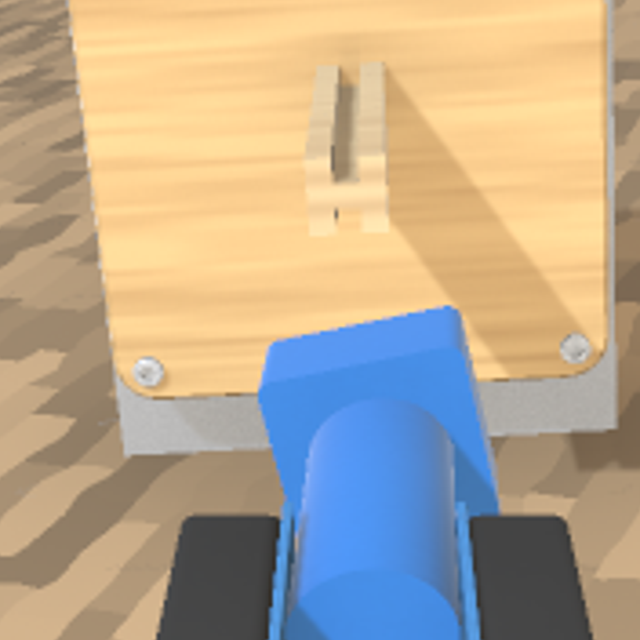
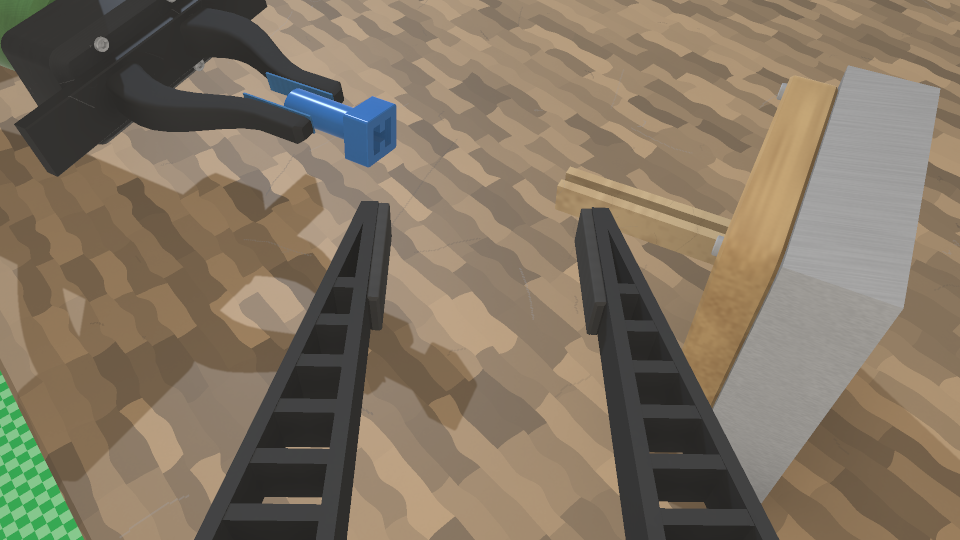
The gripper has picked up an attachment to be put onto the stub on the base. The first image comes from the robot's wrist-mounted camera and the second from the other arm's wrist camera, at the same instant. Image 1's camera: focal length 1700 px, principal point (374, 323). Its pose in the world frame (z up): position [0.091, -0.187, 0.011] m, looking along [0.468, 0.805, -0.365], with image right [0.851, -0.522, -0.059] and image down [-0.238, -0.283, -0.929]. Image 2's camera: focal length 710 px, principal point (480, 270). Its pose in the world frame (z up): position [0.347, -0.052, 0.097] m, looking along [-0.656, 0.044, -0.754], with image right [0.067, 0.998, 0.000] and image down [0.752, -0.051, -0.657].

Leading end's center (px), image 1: (383, 411)
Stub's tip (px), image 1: (346, 196)
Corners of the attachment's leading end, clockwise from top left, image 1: (263, 342), (458, 301), (498, 478), (311, 514)
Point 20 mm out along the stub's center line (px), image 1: (344, 250)
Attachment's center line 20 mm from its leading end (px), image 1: (377, 522)
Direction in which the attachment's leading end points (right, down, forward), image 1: [0.03, -0.37, 0.93]
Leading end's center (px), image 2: (382, 136)
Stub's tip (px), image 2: (562, 187)
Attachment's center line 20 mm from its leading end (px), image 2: (333, 118)
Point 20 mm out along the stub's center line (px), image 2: (503, 167)
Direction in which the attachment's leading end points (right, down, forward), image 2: [0.87, 0.37, -0.32]
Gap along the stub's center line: 62.4 mm
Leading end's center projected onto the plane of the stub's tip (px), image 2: (557, 196)
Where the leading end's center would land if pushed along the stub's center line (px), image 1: (380, 196)
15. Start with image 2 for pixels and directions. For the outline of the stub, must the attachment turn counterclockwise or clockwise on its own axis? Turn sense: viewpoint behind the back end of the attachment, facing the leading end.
Clockwise
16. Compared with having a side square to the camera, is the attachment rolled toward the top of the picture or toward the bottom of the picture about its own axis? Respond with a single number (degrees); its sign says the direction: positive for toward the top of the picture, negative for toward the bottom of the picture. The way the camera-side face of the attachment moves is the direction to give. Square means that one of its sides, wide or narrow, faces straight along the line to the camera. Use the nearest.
-35
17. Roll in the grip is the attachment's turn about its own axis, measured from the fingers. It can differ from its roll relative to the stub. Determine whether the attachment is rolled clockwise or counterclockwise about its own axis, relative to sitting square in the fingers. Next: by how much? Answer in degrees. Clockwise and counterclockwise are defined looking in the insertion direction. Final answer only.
13° counterclockwise
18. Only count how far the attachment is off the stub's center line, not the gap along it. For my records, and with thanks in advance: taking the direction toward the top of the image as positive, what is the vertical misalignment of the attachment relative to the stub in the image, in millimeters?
-3.0 mm
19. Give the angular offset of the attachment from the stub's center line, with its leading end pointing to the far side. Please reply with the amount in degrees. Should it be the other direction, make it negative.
-1
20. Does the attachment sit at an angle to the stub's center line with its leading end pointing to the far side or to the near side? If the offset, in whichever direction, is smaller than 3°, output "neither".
neither
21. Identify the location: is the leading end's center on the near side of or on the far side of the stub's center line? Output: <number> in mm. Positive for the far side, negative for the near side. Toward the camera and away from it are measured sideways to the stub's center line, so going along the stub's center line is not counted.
-2.7
